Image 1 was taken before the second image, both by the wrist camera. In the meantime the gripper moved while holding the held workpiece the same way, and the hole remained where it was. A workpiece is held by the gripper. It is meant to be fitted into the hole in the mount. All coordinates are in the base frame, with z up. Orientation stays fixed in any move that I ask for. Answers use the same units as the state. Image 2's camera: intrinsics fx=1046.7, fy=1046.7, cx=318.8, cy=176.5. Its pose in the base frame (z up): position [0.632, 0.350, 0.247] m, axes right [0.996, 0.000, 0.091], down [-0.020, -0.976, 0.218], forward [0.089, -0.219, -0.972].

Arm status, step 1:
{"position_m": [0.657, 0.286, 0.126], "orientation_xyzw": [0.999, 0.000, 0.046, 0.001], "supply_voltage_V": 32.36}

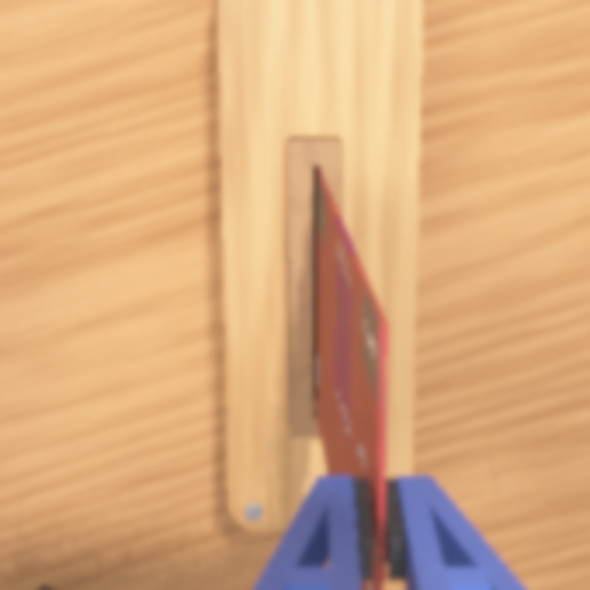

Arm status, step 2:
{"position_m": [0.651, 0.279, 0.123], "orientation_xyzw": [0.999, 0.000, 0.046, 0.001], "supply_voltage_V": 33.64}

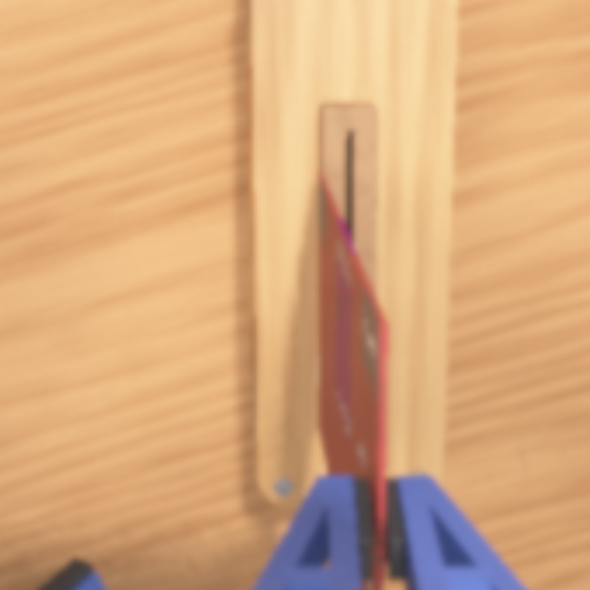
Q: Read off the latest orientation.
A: [0.999, 0.000, 0.046, 0.001]
